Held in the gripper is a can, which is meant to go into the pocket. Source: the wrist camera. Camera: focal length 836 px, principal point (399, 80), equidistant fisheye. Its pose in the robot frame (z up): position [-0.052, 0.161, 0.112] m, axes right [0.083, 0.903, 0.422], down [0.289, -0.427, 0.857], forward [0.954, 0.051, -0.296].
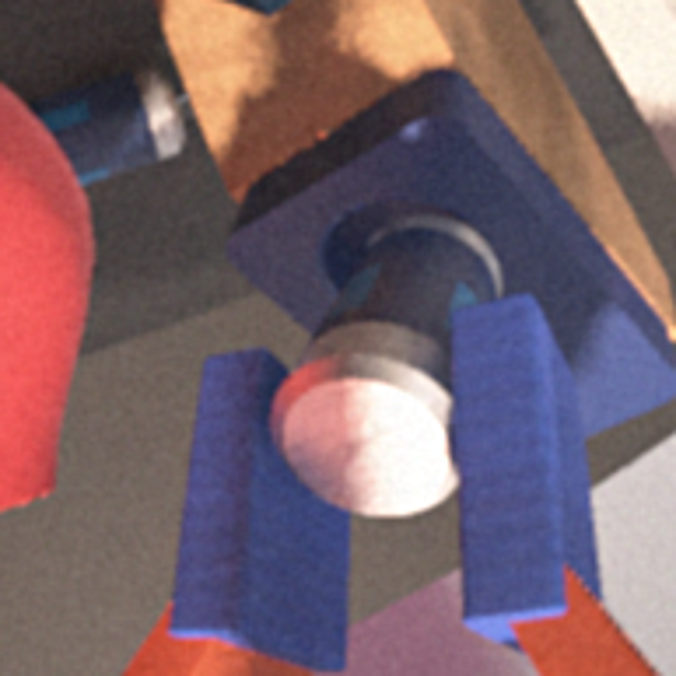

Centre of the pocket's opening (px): (404, 269)
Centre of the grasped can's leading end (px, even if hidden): (430, 276)
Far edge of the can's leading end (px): (423, 326)
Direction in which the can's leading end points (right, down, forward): [0.19, -0.19, 0.96]
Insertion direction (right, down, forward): [0.08, -0.49, 0.87]
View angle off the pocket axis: 43°
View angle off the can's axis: 26°
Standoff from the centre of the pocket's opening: 9 mm
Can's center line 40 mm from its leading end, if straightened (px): (415, 492)
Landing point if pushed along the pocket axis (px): (433, 240)
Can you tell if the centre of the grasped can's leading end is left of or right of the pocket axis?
Right
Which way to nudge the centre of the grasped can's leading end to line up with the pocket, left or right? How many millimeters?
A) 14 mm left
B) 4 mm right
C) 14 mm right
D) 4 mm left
D
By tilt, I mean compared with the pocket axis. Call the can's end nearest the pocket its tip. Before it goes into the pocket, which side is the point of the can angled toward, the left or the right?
It's angled toward the right.
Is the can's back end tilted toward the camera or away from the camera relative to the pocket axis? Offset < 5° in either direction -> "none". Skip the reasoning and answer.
Toward
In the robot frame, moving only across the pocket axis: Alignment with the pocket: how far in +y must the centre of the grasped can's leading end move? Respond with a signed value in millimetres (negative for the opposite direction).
-7
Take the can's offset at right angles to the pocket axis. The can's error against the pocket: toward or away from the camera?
Toward
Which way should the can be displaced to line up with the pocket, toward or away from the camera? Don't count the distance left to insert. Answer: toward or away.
away
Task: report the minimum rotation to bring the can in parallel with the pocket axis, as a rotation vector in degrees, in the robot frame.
[-4, 18, 4]
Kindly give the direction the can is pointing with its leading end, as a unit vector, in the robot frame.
[0.88, 0.30, -0.37]
